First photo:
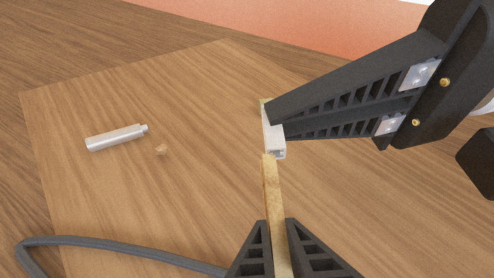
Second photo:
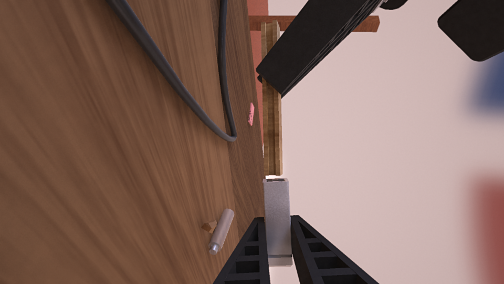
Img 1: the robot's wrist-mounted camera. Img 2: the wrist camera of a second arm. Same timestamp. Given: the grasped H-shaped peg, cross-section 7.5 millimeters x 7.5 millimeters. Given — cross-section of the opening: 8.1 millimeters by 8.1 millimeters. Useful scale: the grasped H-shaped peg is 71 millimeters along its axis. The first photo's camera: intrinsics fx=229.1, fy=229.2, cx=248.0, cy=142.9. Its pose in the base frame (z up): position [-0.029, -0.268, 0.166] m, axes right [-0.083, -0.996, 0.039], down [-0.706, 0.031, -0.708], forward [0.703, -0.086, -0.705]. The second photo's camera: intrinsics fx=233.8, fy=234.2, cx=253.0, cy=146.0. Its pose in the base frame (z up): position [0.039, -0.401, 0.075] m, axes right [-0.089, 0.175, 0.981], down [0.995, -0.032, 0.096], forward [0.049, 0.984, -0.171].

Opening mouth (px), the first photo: (276, 154)
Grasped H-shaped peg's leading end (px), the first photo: (267, 158)
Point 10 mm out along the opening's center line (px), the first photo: (278, 169)
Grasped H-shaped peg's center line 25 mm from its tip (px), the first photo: (272, 198)
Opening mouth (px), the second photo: (275, 180)
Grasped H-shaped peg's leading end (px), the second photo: (273, 174)
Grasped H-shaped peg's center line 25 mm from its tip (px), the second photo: (272, 122)
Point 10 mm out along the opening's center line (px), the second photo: (274, 158)
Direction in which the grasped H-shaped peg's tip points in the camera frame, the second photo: [0.02, 1.00, 0.00]
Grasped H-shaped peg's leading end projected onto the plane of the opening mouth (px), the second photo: (273, 178)
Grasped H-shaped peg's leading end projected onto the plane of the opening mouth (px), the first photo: (267, 155)
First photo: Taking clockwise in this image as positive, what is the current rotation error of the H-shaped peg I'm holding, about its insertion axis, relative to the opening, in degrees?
+13°
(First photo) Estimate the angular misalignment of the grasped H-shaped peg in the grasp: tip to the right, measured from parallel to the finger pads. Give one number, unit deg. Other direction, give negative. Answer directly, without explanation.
0
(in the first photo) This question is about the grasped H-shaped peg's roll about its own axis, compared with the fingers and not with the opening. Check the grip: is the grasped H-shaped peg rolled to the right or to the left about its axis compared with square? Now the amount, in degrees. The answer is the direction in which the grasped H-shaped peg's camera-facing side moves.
Right, 13 degrees
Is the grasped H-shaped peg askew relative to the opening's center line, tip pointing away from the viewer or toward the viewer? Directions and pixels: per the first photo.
Away
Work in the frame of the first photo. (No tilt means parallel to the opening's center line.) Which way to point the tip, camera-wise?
Toward the camera.
